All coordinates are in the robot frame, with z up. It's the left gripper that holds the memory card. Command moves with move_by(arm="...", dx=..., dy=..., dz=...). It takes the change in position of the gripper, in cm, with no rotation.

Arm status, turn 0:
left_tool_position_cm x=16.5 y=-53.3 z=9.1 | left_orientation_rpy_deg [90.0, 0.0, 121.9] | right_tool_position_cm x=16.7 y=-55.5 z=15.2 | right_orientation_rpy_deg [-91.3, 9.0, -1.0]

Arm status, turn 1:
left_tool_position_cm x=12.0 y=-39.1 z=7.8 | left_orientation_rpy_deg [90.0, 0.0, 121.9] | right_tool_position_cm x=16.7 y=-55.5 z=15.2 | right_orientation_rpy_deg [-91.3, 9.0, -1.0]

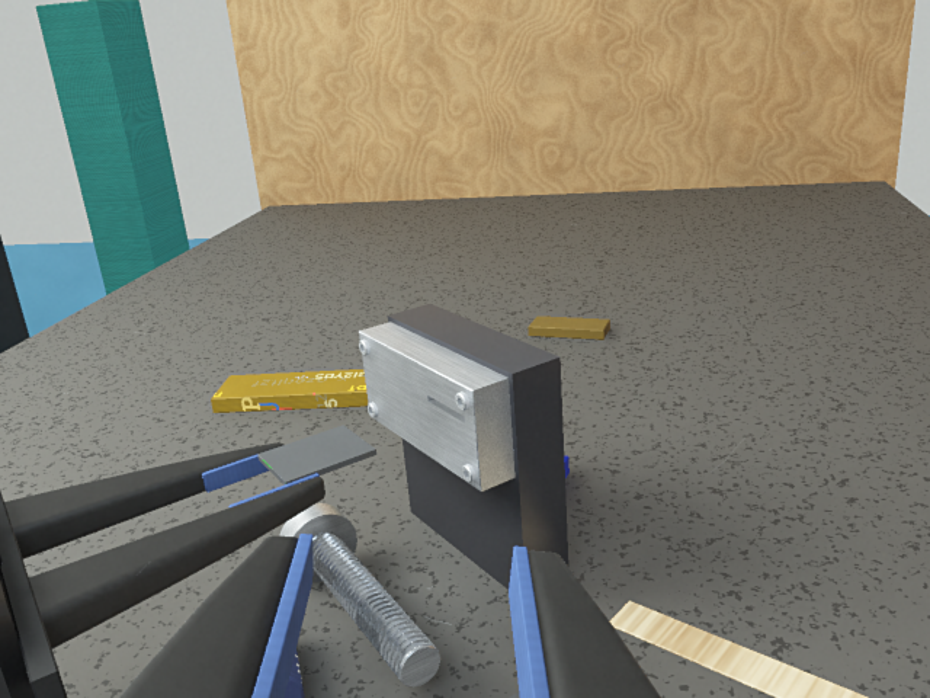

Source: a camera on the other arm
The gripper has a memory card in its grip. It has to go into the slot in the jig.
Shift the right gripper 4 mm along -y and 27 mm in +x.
move_by(arm="right", dx=2.7, dy=-0.4, dz=0.0)
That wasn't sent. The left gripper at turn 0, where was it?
x=16.5 y=-53.3 z=9.1
